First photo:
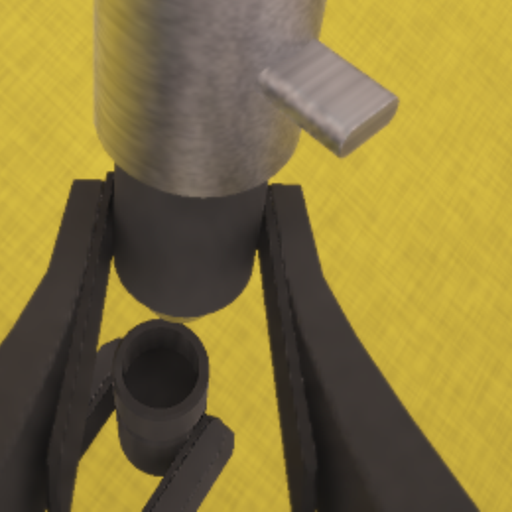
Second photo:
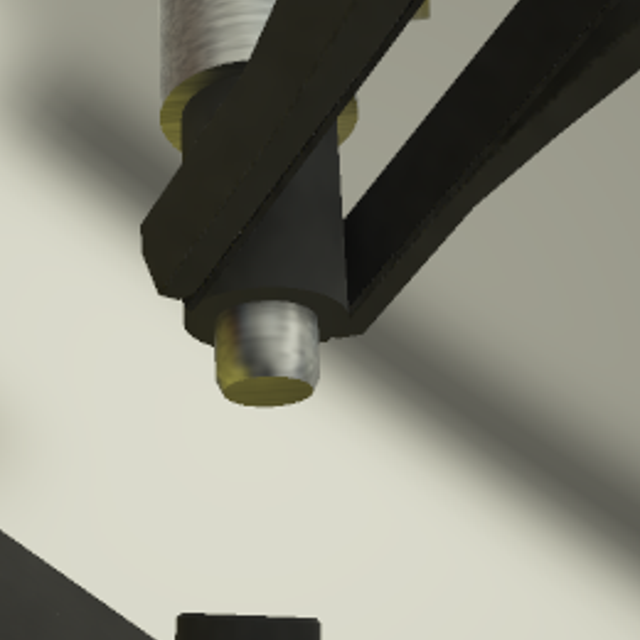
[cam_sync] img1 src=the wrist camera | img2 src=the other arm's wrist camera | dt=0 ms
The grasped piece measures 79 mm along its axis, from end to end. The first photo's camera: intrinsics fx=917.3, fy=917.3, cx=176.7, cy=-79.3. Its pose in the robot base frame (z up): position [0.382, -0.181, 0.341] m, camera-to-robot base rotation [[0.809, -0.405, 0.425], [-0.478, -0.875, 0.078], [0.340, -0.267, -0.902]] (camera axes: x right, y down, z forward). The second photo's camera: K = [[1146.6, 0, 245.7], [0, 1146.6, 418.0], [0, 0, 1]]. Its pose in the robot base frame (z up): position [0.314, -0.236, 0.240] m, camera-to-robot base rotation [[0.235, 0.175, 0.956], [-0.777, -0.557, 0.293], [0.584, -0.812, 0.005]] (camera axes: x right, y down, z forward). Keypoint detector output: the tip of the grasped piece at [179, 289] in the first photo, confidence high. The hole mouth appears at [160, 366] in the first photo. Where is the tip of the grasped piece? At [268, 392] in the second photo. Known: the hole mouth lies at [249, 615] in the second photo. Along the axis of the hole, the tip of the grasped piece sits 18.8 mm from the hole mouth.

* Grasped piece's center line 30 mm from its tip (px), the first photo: [199, 86]
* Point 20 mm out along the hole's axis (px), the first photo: [159, 294]
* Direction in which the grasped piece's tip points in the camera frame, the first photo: [-0.06, 0.82, 0.58]
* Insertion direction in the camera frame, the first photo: [-0.01, 0.72, 0.70]
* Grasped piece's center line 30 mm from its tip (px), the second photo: [257, 91]
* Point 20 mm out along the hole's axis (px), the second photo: [258, 373]
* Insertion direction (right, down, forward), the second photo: [-0.04, 0.98, -0.17]
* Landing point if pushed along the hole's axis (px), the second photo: [259, 615]
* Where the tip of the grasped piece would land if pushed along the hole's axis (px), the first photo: [178, 357]
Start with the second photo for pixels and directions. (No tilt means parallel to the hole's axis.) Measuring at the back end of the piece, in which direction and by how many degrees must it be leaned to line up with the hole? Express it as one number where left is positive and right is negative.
-3.8°
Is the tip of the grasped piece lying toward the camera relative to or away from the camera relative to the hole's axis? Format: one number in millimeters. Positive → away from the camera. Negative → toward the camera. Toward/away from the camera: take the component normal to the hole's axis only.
2.1
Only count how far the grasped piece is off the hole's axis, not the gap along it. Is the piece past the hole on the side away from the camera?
Yes
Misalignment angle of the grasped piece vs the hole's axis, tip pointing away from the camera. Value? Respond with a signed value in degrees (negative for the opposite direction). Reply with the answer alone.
-8.6
